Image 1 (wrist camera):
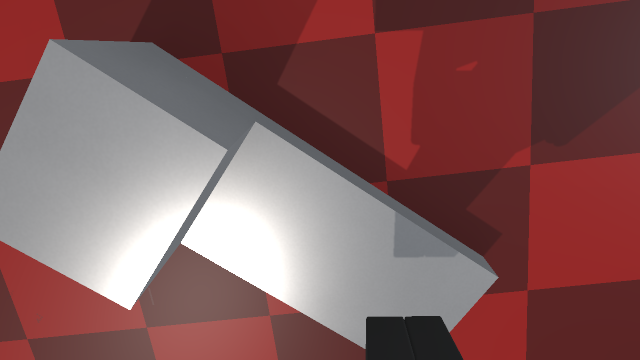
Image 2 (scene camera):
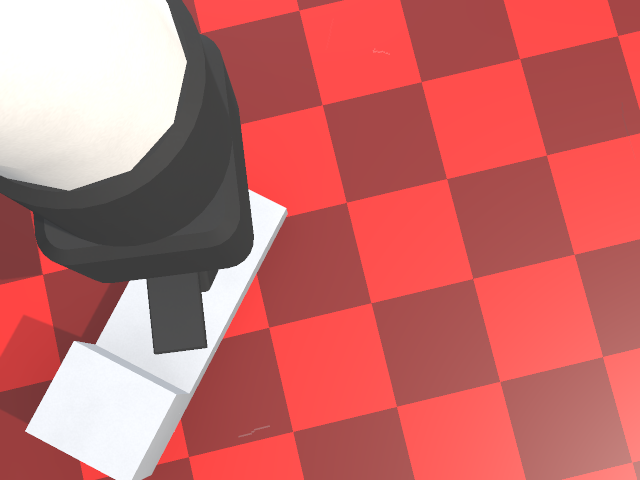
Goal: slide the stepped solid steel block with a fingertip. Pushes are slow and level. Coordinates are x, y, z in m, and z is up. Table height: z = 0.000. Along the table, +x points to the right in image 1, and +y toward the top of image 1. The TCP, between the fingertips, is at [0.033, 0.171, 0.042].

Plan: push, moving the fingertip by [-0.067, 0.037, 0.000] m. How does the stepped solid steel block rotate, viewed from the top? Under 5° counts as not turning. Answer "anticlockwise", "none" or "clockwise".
none

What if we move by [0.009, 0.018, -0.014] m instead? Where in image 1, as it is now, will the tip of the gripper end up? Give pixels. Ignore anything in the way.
[431, 255]

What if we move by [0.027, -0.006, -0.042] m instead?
[459, 279]

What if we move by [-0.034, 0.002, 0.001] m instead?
[271, 337]
